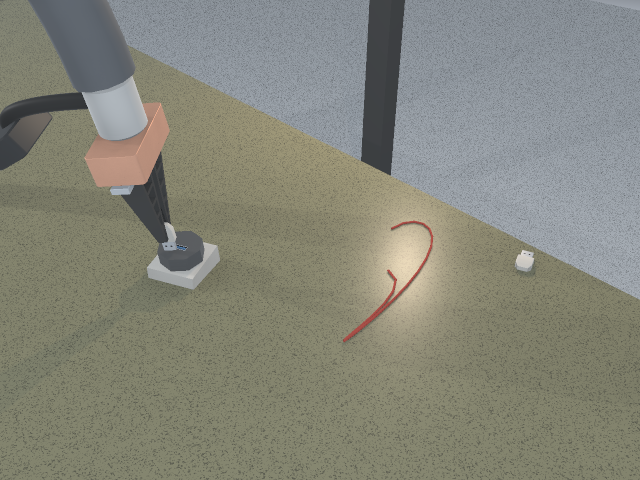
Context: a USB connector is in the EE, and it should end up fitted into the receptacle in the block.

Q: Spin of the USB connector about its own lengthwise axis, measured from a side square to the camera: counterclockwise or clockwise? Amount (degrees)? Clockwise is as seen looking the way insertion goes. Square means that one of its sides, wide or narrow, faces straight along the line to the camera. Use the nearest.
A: Hard to tell from this view: probably between 46° clockwise and 16° clockwise. I'd look again from closer, or from another side.
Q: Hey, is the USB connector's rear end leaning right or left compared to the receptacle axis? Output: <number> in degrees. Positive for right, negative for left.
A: -3
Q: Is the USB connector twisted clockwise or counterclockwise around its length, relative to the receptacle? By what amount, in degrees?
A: Can't tell exactly from this view: somewhere between 4° counterclockwise and 34° counterclockwise. A closer look or another angle would help.
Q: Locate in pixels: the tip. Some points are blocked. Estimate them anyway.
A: (170, 248)
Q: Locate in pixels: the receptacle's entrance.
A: (180, 247)
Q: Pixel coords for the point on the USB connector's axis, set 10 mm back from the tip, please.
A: (168, 241)
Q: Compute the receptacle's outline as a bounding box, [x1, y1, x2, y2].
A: [173, 244, 187, 250]
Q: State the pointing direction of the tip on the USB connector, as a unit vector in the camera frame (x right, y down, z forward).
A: [0.10, 0.74, 0.66]
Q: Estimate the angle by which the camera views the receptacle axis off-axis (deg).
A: 50°
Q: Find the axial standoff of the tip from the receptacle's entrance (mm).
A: 2.0 mm
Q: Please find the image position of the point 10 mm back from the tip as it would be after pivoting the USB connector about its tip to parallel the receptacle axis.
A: (168, 241)
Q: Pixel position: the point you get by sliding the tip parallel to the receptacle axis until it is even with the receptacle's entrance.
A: (171, 250)
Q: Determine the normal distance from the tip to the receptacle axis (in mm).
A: 9.5 mm
